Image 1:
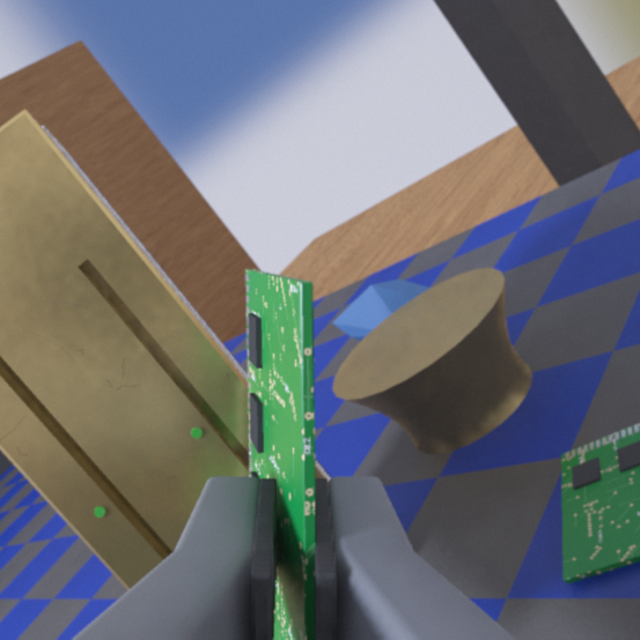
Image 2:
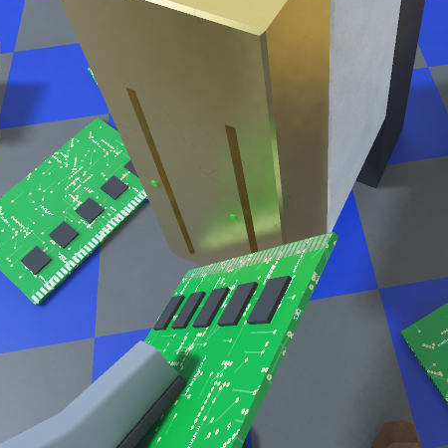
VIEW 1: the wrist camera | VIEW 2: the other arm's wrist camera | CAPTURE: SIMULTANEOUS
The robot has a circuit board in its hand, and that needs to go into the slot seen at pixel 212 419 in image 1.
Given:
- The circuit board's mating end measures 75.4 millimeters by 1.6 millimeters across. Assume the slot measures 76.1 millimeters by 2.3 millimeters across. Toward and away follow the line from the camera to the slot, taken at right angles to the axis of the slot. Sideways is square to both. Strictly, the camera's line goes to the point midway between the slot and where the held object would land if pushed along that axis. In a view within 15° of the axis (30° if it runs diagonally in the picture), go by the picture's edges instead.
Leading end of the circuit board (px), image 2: (248, 256)

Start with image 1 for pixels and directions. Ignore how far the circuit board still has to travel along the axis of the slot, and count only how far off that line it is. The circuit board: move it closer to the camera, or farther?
Closer

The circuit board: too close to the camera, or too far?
Too far
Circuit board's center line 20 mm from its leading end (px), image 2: (206, 330)
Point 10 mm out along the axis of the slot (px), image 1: (217, 432)
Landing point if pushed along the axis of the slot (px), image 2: (254, 245)
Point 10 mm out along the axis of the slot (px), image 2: (228, 259)
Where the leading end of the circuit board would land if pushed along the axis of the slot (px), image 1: (251, 463)
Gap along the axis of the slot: 3.0 mm

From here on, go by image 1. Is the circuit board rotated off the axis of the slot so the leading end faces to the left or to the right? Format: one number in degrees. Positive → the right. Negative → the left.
0

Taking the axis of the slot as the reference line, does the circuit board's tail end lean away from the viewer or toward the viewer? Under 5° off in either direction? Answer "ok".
ok
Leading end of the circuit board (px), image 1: (253, 468)

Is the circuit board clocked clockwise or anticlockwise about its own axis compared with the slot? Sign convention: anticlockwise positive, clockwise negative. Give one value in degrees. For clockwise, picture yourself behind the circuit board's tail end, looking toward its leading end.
-37

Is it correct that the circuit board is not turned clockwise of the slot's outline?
No
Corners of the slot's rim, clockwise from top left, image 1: (81, 270), (91, 262), (333, 554), (324, 562)
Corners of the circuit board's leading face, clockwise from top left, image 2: (190, 269), (328, 232), (334, 236), (194, 272)
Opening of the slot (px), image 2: (248, 223)
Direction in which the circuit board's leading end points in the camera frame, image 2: [0.43, -0.68, 0.59]
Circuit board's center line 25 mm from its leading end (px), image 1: (274, 512)
